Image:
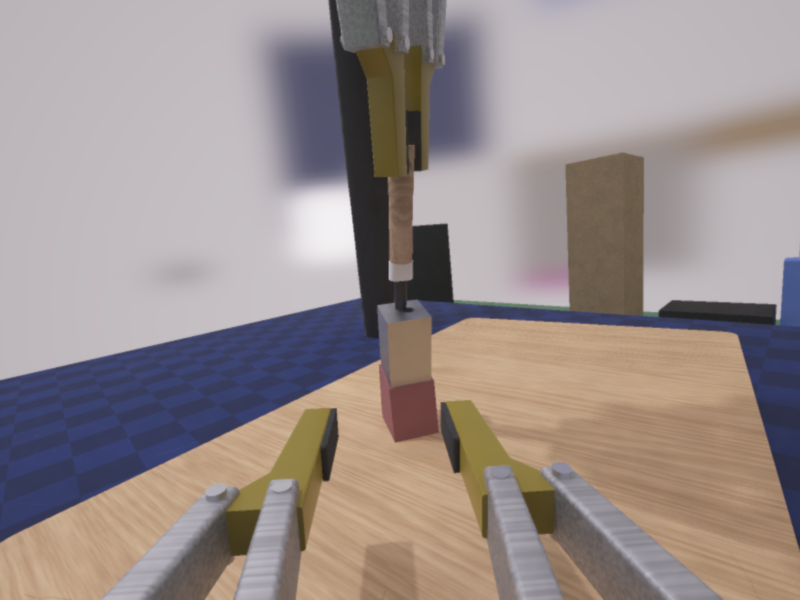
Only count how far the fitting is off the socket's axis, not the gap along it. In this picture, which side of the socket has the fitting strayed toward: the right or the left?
It has strayed toward the left.

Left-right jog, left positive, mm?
-4.1 mm

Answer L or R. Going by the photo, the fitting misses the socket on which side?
L

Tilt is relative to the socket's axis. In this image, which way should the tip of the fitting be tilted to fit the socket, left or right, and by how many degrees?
Right, 2 degrees

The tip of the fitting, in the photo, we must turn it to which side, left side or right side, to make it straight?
right

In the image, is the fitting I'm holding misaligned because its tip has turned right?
No
